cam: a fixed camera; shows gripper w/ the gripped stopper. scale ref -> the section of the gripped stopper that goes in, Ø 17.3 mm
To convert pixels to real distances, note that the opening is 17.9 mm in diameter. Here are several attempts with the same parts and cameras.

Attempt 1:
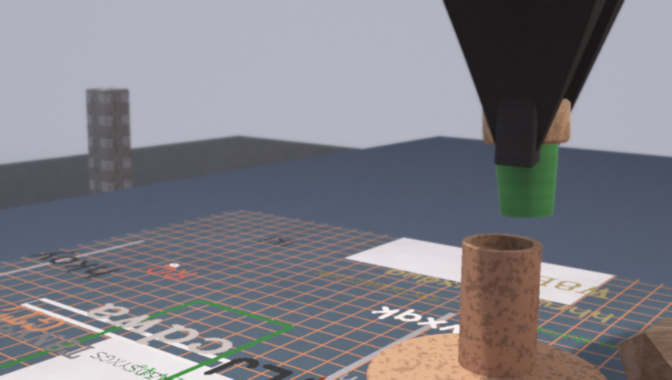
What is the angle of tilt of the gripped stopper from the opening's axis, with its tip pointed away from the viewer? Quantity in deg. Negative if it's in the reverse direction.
-3
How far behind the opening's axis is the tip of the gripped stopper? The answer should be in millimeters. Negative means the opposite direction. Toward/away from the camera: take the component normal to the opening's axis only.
+2.6
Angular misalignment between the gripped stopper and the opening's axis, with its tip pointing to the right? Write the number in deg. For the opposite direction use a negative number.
+3
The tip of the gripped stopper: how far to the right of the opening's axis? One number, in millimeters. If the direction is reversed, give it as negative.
+6.5
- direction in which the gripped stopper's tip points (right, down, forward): [0.03, 0.99, 0.10]

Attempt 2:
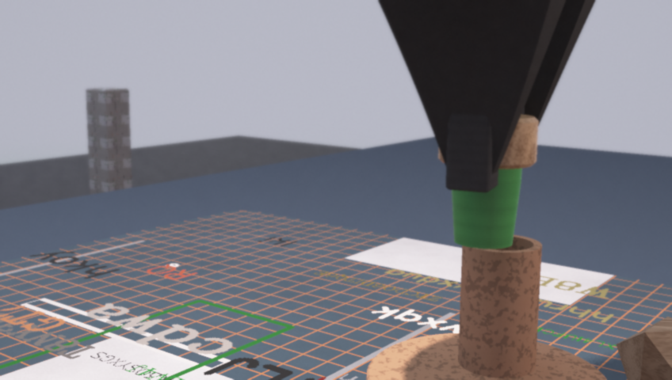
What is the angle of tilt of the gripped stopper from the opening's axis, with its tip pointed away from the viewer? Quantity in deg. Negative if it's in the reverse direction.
-1
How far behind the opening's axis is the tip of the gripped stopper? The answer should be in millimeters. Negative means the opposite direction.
-25.4
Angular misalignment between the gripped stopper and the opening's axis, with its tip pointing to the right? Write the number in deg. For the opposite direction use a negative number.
0
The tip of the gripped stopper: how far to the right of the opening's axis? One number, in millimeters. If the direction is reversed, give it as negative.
-5.0
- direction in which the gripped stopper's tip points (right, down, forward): [-0.02, 0.99, 0.14]

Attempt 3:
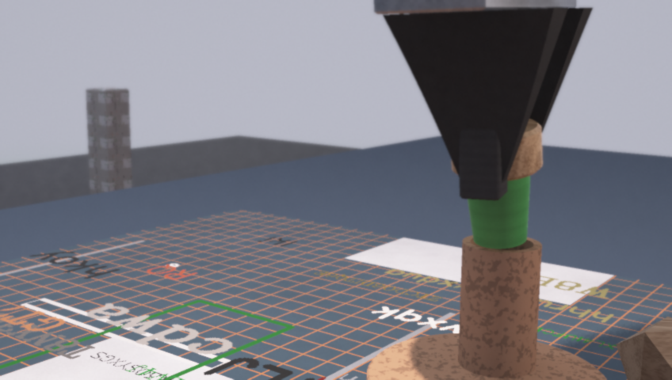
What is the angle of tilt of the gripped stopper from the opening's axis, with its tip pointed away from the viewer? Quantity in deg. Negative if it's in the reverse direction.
+9
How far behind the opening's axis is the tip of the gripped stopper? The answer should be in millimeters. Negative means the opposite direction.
-5.2
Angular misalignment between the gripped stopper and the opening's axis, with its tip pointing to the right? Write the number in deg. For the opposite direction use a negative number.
+5
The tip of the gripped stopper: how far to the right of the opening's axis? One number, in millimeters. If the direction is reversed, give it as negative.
-0.5
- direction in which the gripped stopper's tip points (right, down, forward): [0.10, 0.95, 0.29]

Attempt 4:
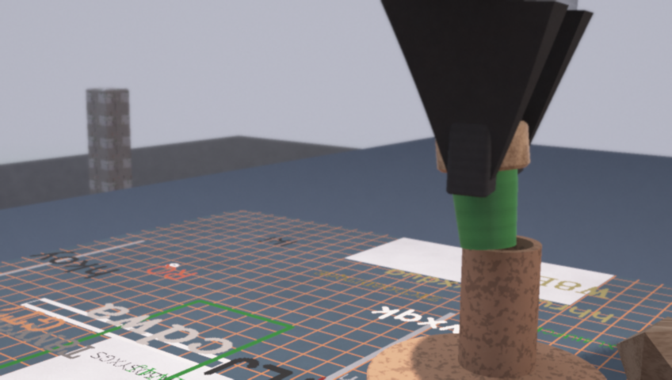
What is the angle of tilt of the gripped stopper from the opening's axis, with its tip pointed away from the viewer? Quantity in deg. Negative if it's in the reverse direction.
-5
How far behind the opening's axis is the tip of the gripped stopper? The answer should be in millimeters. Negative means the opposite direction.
-16.3
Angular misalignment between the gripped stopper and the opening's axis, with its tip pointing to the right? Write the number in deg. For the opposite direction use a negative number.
+6
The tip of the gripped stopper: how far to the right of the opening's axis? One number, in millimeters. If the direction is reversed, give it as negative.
-3.7
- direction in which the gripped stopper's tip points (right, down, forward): [0.07, 1.00, 0.06]

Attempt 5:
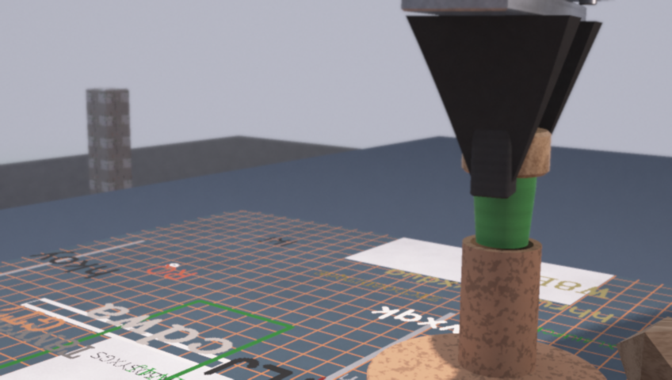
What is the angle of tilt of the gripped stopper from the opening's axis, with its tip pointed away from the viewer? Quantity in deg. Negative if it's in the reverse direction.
0
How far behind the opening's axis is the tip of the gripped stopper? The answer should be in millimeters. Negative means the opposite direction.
0.0
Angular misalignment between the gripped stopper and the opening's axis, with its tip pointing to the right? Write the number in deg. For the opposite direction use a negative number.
0
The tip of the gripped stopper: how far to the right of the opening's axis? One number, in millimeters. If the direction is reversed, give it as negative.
0.0
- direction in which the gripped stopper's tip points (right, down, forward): [-0.01, 0.99, 0.16]

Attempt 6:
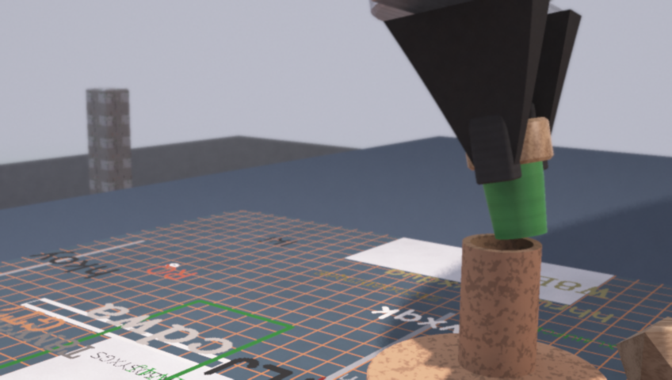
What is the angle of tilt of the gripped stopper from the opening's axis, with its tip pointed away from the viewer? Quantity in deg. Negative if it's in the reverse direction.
-7
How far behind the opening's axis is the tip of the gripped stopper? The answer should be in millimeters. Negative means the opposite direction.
+2.3
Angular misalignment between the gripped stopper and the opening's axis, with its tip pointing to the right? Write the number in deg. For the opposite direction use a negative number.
+11
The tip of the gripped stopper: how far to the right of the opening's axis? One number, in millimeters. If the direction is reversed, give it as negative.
+5.3
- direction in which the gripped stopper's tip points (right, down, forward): [0.15, 0.99, 0.01]

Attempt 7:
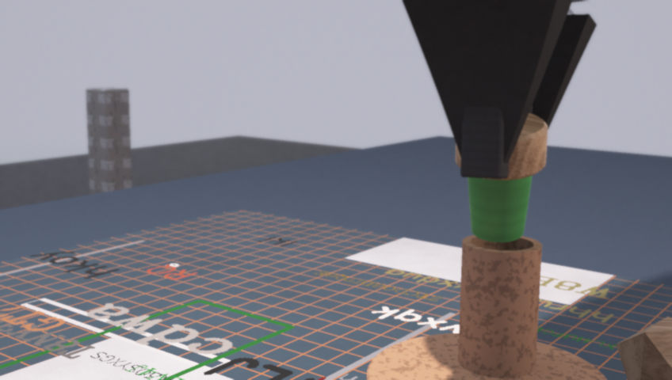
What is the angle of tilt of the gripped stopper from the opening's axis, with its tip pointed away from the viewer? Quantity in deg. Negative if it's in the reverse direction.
+14
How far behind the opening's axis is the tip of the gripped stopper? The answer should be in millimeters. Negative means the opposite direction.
-1.2
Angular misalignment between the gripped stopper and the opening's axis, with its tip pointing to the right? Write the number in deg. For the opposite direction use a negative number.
0
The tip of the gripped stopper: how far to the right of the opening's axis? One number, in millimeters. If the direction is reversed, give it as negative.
-1.4
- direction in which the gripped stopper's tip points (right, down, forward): [0.04, 0.92, 0.39]

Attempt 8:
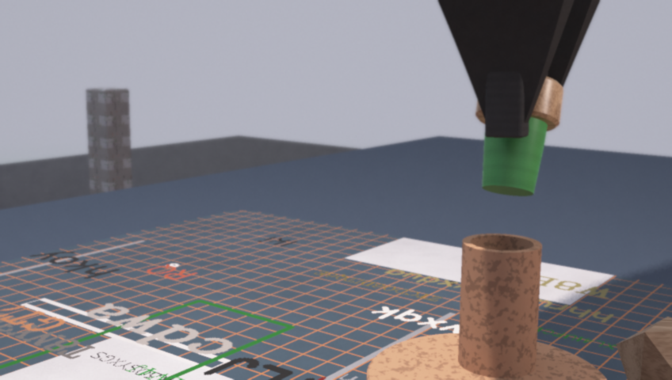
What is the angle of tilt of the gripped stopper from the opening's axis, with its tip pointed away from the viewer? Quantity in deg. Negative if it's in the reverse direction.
-20
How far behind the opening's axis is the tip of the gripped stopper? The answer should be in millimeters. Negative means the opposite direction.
+4.5
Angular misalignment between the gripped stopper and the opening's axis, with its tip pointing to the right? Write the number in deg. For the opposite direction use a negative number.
-5
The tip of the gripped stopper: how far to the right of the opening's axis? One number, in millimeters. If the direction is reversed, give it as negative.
+1.0
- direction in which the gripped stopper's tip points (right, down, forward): [-0.16, 0.97, -0.16]
